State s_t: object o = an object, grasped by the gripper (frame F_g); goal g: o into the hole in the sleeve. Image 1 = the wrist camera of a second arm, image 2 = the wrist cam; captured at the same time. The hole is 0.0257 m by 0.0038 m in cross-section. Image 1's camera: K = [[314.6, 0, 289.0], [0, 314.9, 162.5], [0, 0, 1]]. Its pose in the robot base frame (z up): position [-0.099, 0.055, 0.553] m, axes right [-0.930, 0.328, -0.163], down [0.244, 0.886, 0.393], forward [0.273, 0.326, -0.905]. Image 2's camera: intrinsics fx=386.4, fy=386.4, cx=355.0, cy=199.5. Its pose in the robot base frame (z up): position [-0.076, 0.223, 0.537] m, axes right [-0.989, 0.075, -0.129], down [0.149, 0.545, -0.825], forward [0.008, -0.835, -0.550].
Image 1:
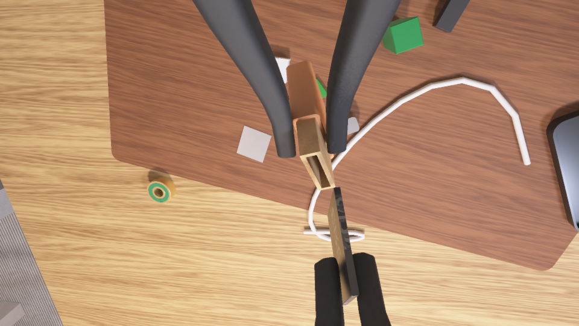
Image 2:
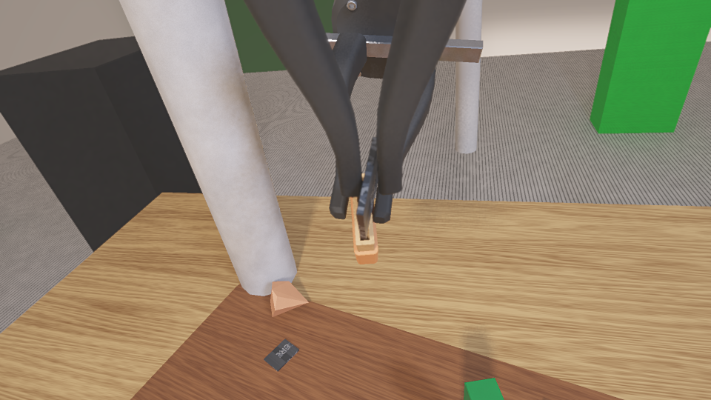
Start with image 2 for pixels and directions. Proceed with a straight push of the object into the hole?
No. Twist the object 16 deg anticlockwise, as seen from its rear end. Move the object 2.8 mm to the left and 2.9 mm away from the viewer. Then slide it straight in.

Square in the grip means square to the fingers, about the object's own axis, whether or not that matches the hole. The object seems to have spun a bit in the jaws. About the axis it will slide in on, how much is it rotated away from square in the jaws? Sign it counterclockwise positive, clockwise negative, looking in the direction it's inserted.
-16°

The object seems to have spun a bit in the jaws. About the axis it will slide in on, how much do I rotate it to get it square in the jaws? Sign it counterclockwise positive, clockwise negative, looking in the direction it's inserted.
16°

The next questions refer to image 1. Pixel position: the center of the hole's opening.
[319, 173]

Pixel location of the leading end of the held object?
[333, 201]

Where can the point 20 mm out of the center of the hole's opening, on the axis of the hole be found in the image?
[327, 226]

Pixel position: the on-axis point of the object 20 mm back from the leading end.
[342, 260]

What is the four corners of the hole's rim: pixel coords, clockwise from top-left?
[305, 157], [316, 154], [330, 186], [321, 188]

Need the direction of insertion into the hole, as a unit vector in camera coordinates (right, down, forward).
[-0.08, -0.86, 0.50]

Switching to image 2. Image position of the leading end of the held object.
[369, 206]

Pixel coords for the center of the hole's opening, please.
[362, 208]

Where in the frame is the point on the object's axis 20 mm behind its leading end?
[368, 188]

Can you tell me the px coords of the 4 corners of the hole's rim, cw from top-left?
[355, 177], [364, 177], [369, 240], [359, 240]

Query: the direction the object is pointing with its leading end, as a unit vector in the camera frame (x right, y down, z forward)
[0.05, 0.30, 0.95]

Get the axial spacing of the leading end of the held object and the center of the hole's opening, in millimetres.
10.6

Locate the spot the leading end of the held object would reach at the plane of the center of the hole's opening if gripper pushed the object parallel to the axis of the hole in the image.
[370, 214]

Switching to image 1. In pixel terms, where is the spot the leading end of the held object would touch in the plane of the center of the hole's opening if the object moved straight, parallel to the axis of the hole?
[328, 175]

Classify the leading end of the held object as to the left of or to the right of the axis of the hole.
Right

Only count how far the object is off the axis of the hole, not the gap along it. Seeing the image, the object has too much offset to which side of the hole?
The right
